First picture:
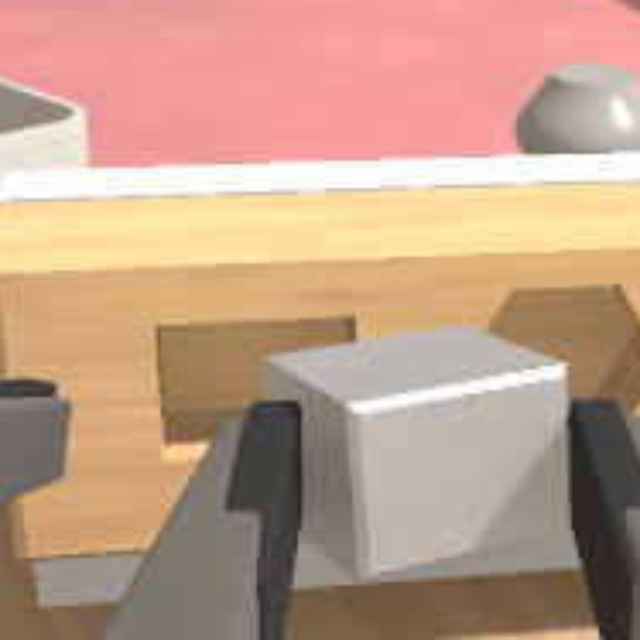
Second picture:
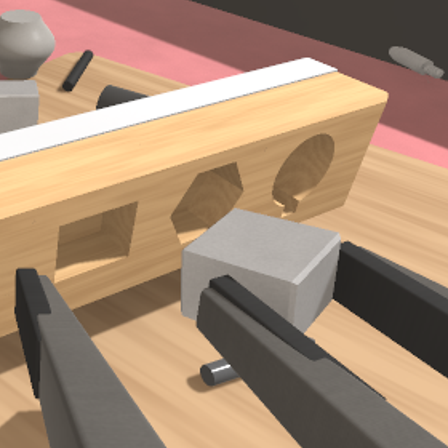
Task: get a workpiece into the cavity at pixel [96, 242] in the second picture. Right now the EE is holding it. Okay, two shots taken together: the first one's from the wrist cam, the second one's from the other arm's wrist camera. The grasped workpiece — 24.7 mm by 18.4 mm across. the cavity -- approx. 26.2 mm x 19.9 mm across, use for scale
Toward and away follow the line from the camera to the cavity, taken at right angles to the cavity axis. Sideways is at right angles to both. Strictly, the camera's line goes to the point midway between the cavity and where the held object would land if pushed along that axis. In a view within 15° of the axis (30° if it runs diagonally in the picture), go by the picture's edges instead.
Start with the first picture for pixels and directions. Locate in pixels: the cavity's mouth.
(258, 389)
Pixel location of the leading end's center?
(368, 415)
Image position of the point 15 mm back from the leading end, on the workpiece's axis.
(422, 447)
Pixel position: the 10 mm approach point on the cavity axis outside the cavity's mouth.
(261, 423)
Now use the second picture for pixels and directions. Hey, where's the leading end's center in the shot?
(205, 259)
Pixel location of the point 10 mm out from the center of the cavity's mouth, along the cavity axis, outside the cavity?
(117, 262)
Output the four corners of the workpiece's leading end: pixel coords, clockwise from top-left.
(181, 250), (229, 211), (226, 267), (180, 309)
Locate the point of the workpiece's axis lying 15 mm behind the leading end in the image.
(266, 278)
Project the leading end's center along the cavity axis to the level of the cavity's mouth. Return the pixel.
(134, 203)
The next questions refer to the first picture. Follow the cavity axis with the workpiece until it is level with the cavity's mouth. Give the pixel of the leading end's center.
(346, 321)
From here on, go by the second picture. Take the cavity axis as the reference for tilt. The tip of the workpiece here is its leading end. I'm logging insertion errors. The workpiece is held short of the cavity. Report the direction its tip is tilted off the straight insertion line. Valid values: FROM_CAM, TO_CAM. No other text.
TO_CAM
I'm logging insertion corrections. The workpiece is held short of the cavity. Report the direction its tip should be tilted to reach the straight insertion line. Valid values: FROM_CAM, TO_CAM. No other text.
FROM_CAM
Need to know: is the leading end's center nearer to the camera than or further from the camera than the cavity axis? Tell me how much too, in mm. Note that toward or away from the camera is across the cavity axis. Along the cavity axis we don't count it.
1.4 mm further
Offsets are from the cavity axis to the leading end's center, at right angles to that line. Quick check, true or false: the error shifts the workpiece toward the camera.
False
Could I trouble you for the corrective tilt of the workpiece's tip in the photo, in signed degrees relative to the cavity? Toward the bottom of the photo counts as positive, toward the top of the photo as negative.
-21°
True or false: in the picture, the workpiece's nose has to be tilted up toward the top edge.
True
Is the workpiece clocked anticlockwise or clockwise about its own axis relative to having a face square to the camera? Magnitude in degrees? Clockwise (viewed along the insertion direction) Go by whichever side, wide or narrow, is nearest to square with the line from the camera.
34 degrees anticlockwise
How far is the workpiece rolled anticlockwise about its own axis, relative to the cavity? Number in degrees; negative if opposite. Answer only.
1
